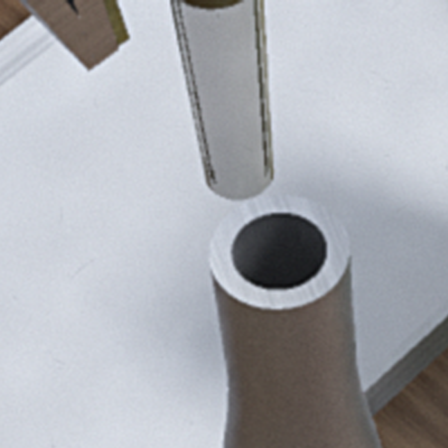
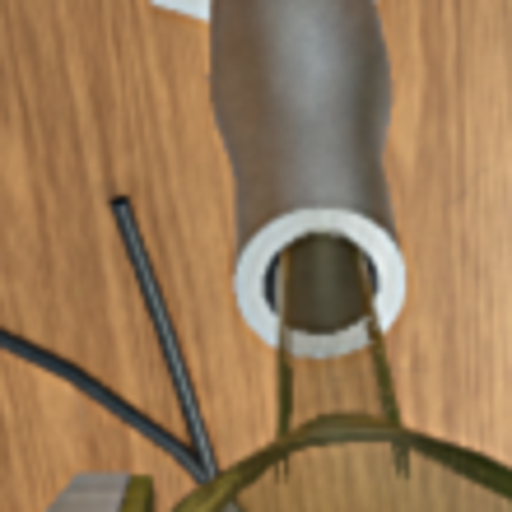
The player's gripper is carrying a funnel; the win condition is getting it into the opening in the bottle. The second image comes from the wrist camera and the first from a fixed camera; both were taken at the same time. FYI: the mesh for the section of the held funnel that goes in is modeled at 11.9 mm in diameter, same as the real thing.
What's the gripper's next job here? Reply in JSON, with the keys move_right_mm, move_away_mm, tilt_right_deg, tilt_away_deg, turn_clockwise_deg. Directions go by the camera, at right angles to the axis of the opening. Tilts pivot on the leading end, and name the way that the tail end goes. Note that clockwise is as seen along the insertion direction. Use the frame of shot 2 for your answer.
{"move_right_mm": -0.3, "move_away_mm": 7.7, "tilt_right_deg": 0, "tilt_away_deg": 0, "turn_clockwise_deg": 0}
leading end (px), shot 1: [239, 172]
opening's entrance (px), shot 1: [279, 251]
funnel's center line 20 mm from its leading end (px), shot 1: [226, 73]
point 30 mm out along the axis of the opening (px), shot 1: [263, 107]
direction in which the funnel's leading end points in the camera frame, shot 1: [0.02, 0.46, 0.89]
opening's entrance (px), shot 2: [321, 284]
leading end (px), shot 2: [322, 266]
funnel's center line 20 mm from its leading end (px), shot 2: [332, 361]
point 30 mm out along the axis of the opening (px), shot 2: [335, 428]
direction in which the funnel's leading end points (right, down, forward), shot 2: [-0.12, -0.51, 0.85]
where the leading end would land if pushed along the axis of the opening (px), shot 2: [318, 225]
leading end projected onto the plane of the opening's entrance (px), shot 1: [245, 217]
